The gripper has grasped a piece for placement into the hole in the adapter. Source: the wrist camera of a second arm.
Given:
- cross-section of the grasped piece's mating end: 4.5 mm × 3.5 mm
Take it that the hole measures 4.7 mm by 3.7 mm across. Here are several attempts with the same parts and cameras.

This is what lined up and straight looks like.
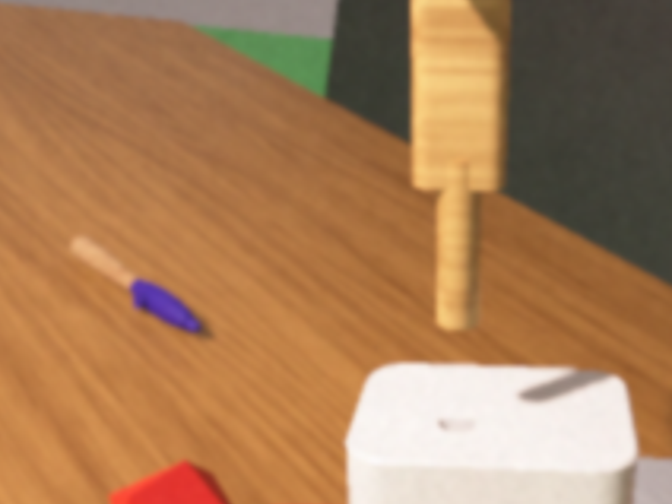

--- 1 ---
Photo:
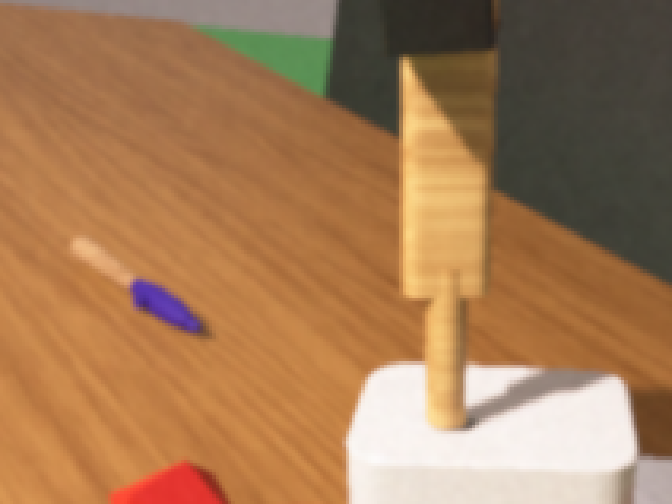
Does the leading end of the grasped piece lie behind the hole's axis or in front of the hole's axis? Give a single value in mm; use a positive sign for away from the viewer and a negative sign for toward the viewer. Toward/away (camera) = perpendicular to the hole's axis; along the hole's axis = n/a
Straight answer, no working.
-1
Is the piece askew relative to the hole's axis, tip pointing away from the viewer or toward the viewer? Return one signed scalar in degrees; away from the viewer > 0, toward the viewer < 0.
-4
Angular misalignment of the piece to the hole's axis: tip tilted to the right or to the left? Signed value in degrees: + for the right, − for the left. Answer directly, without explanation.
0
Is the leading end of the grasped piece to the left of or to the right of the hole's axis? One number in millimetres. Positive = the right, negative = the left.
-1
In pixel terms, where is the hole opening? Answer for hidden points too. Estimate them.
[457, 423]

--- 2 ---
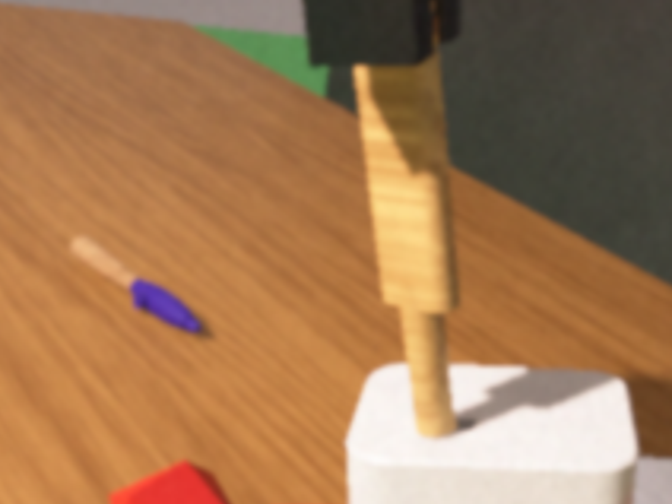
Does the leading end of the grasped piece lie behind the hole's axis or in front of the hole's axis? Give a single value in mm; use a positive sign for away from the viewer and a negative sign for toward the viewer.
-2
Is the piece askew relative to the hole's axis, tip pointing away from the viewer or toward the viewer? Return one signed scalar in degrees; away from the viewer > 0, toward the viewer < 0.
0
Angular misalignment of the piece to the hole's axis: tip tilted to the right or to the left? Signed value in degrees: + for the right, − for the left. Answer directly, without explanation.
5
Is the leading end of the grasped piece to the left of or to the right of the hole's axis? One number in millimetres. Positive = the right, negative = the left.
-2
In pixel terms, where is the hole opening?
[457, 423]

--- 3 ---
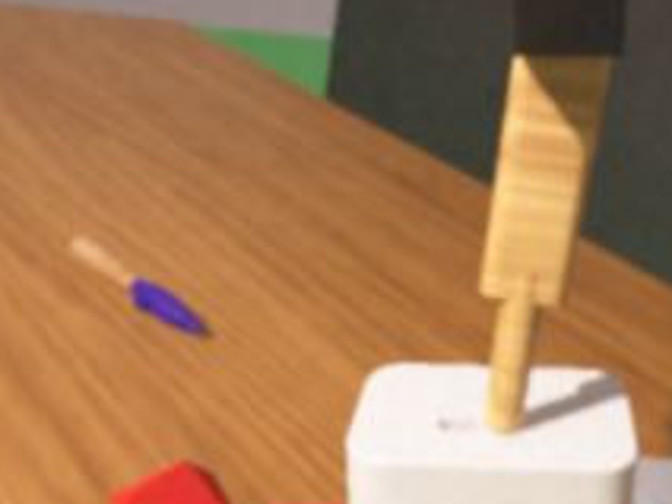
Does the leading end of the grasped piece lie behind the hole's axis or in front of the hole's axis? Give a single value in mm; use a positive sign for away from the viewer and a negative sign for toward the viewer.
-1
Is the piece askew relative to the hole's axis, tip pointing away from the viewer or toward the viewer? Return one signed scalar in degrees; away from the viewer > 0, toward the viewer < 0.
-4
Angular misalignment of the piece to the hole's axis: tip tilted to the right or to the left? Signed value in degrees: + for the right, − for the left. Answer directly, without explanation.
-7
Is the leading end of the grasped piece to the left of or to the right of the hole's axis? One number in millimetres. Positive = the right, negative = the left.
5
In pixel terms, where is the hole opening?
[457, 423]
